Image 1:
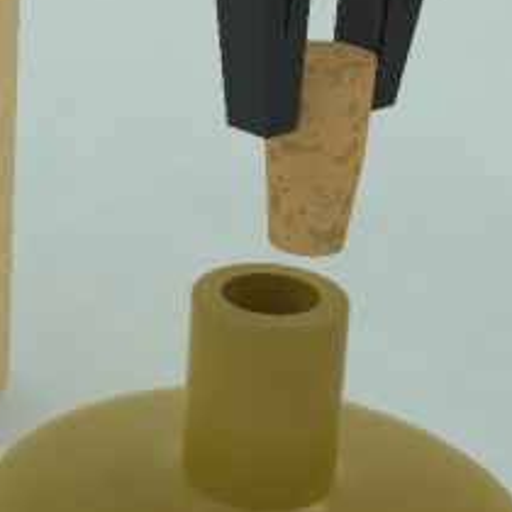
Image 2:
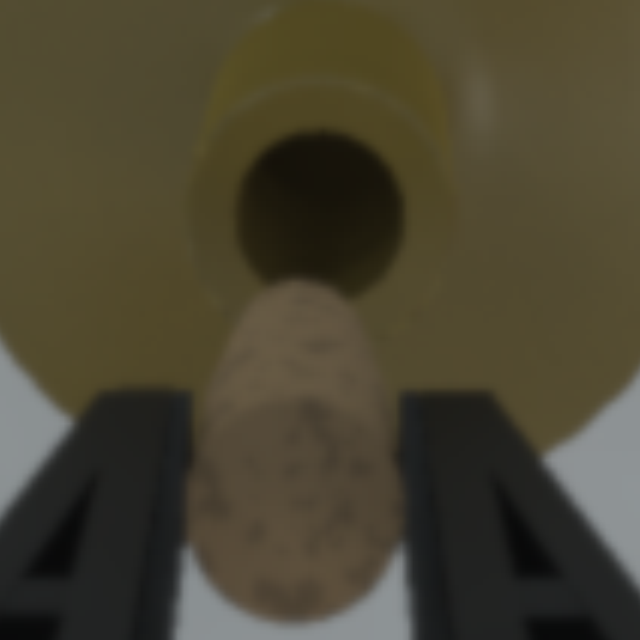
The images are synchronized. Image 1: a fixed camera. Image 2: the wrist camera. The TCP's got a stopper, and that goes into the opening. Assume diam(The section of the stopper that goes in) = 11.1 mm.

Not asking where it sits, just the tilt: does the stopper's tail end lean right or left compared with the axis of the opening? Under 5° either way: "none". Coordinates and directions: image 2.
none
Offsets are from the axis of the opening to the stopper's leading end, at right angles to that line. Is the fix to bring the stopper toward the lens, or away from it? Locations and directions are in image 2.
Toward the lens, 5.5 mm.
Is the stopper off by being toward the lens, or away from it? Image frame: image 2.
Away from the lens, 5.5 mm.
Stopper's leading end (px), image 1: (305, 242)
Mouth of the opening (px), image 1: (270, 293)
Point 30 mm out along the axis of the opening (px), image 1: (288, 46)
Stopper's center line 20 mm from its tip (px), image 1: (321, 72)
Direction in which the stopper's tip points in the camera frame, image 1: [-0.05, 0.96, 0.27]
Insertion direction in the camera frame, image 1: [-0.04, 0.96, 0.29]
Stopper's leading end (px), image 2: (299, 349)
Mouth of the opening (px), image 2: (319, 217)
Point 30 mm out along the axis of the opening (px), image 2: (305, 403)
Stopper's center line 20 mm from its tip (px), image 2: (294, 493)
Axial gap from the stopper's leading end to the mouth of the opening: 8.5 mm
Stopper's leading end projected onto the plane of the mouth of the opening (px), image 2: (303, 299)
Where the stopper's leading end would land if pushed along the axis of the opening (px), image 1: (300, 311)
